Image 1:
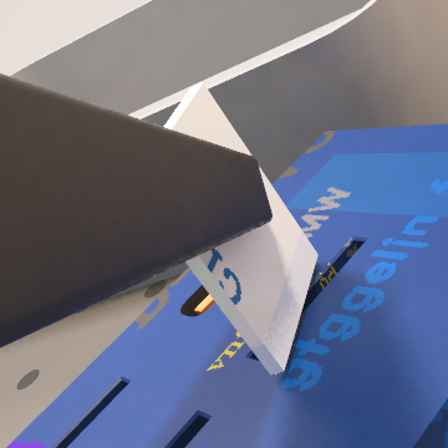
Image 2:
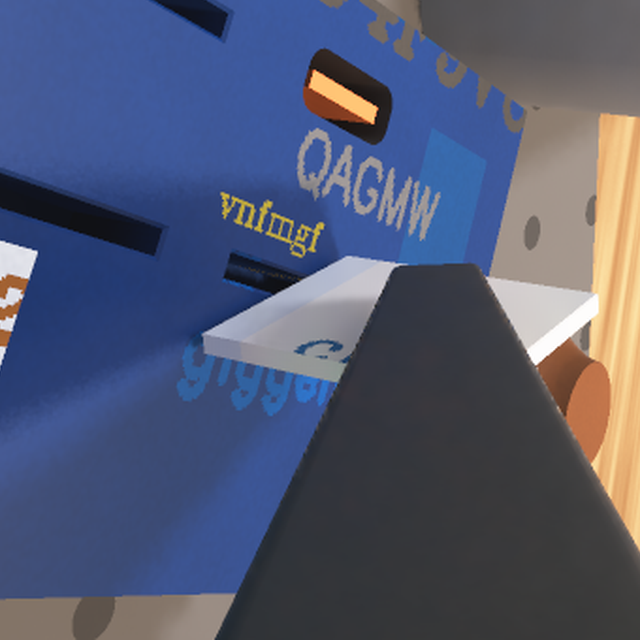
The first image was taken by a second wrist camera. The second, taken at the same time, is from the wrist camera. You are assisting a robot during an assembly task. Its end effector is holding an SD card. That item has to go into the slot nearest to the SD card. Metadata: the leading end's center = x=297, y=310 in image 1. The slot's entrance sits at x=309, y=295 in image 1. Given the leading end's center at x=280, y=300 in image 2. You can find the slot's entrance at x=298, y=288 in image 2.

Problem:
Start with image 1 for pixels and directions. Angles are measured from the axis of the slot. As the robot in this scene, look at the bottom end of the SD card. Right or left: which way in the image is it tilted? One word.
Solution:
right
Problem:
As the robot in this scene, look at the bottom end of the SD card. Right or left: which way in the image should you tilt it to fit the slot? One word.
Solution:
left
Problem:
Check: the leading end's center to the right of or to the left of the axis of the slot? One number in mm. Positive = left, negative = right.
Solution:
3
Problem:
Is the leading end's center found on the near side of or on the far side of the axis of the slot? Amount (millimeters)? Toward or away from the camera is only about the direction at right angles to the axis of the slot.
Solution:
near side, 4 mm
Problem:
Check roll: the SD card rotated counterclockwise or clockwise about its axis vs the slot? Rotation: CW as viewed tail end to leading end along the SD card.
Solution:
counterclockwise
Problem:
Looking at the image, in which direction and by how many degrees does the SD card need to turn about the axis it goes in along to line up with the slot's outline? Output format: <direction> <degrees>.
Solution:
clockwise 31
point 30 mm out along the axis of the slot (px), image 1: x=199, y=125
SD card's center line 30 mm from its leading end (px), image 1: x=176, y=139
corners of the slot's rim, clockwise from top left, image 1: x=352, y=238, x=364, y=239, x=260, y=359, x=248, y=355
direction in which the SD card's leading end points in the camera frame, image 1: [0.52, 0.78, 0.36]
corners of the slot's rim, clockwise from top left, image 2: x=233, y=252, x=360, y=296, x=354, y=319, x=225, y=278
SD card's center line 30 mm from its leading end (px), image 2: x=525, y=345
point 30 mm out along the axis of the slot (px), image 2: x=538, y=339
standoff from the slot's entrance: 1 mm
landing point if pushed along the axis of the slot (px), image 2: x=272, y=299
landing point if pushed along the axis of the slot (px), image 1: x=300, y=316
